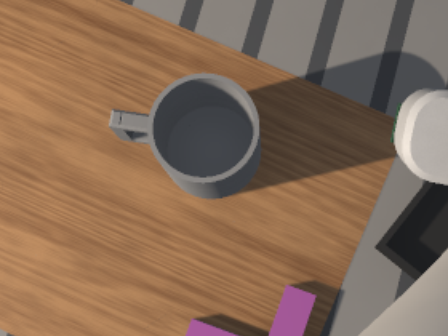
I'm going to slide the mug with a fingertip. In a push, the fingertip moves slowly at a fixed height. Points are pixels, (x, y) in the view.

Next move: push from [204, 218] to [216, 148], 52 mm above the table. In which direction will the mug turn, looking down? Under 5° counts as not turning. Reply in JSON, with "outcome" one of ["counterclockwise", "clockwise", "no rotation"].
{"outcome": "counterclockwise"}
